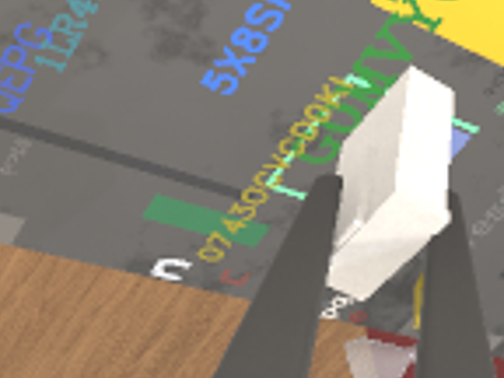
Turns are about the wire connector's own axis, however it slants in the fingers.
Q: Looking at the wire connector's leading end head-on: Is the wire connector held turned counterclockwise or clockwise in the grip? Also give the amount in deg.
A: 28° counterclockwise

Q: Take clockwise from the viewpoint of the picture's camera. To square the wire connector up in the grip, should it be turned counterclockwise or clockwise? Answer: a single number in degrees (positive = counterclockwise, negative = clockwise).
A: 28
